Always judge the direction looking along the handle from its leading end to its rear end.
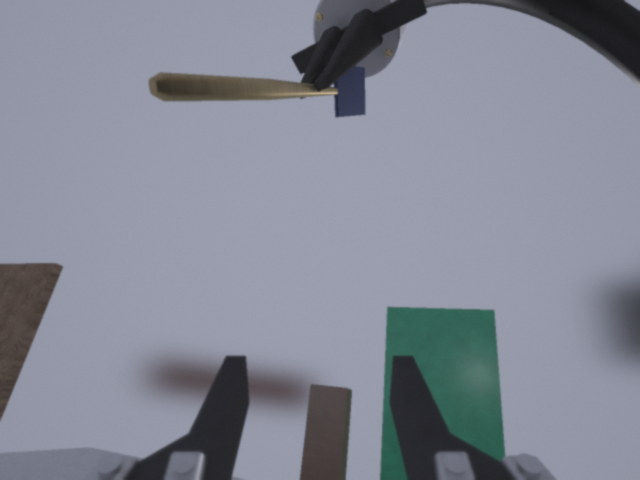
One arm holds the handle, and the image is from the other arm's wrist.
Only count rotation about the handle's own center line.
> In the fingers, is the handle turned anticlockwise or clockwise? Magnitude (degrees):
clockwise, 15°
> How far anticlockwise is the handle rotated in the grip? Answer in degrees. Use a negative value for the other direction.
-15
